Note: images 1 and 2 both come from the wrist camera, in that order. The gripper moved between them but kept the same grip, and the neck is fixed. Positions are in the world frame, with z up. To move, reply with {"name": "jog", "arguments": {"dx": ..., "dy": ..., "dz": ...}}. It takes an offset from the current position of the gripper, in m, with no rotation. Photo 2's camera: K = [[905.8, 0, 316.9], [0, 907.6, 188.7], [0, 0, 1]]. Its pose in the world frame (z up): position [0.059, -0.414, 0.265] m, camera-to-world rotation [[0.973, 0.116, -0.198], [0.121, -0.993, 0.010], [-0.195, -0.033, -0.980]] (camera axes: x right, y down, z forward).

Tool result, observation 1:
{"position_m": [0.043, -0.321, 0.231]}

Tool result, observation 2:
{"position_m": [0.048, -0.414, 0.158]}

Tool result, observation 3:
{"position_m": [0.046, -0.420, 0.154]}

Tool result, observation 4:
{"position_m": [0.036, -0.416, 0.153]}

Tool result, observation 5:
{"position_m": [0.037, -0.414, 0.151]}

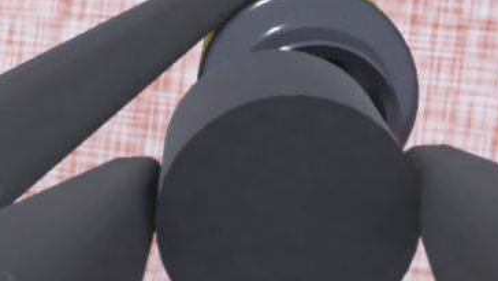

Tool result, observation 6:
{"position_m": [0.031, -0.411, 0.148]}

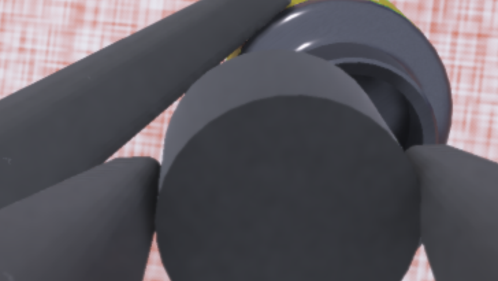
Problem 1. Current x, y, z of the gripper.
[0.031, -0.411, 0.148]
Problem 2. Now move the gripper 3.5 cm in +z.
{"name": "jog", "arguments": {"dx": 0.000, "dy": 0.000, "dz": 0.035}}
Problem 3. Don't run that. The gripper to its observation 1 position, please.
{"name": "jog", "arguments": {"dx": 0.012, "dy": 0.090, "dz": 0.083}}
